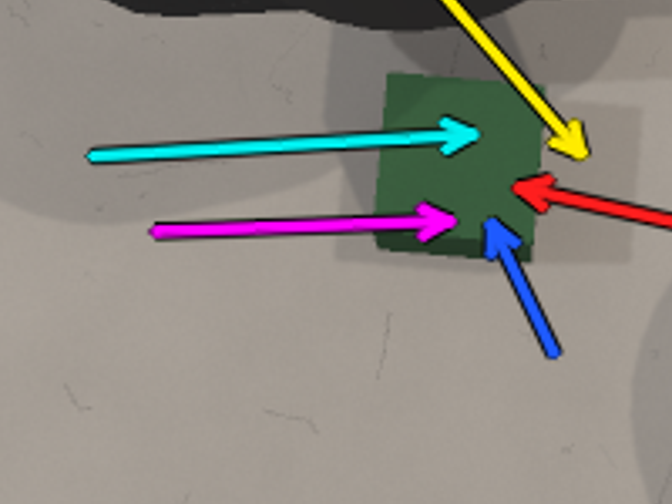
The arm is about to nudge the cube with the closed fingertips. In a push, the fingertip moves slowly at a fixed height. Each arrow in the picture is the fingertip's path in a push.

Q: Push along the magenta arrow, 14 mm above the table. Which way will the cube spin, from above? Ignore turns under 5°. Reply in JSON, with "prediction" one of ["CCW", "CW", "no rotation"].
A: {"prediction": "CCW"}

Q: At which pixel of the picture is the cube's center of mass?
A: (460, 169)

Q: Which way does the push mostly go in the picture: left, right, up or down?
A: right

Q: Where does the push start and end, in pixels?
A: From (156, 231) to (449, 221)
